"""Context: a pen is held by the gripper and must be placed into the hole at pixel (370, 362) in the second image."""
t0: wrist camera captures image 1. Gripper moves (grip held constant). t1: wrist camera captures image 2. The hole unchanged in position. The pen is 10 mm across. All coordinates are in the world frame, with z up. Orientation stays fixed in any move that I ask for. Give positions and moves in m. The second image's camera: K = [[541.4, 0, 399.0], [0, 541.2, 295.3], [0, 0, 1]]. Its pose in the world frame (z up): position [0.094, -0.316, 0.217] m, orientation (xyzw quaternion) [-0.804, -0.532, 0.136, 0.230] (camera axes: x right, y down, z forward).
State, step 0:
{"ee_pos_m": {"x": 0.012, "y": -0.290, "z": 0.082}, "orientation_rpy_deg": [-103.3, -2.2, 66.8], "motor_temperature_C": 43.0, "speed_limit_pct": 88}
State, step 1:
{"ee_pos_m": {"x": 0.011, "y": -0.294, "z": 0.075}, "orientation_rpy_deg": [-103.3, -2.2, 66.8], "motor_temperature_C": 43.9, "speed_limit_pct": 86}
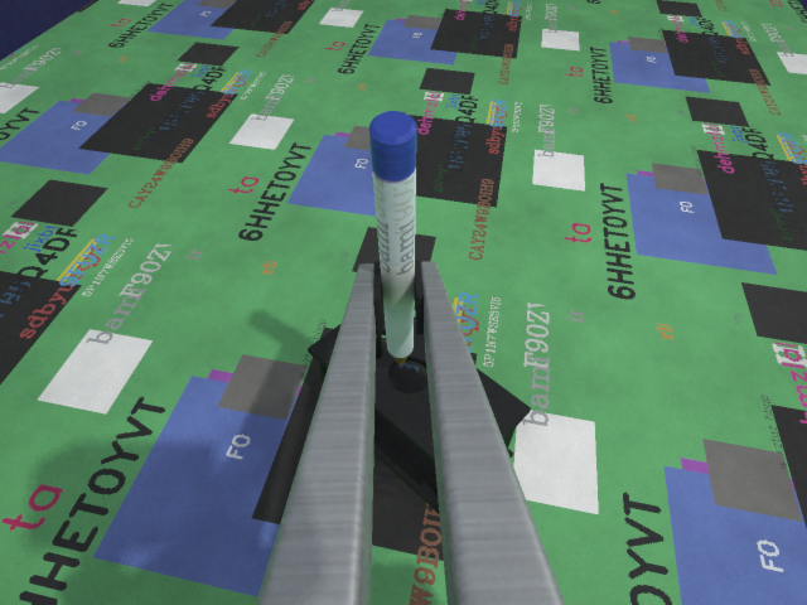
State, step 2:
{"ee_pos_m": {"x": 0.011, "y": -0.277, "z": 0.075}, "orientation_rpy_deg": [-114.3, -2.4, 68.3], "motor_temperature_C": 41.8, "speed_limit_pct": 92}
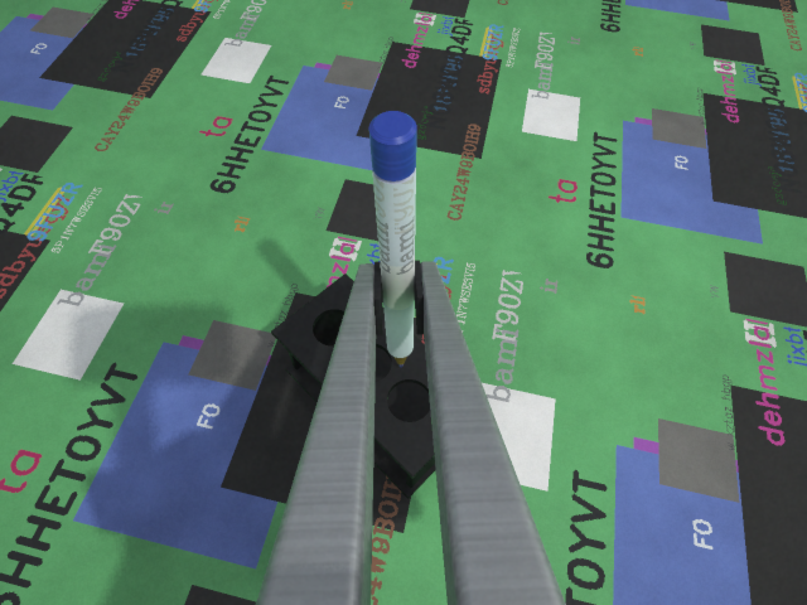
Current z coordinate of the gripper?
0.075
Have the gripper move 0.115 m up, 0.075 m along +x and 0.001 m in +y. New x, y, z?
{"x": 0.086, "y": -0.276, "z": 0.190}
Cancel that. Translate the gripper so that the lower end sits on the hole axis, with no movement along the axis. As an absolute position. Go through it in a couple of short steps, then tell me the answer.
Now at {"x": 0.011, "y": -0.277, "z": 0.075}
Move by {"x": -0.008, "y": -0.011, "z": 0.000}
x: 0.011 - 0.008 = 0.003
y: -0.277 - 0.011 = -0.288
z: 0.075 + 0.000 = 0.075
=> {"x": 0.003, "y": -0.288, "z": 0.075}
